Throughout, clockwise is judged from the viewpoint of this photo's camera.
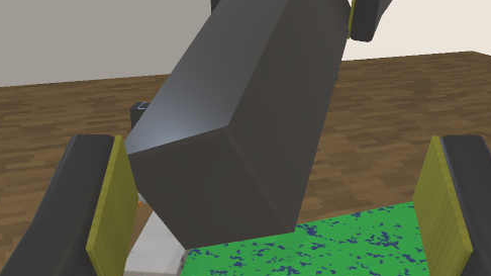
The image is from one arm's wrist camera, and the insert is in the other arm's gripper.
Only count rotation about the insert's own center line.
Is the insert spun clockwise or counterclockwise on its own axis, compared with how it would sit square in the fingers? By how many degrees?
counterclockwise, 29°
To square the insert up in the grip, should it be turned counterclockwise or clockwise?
clockwise
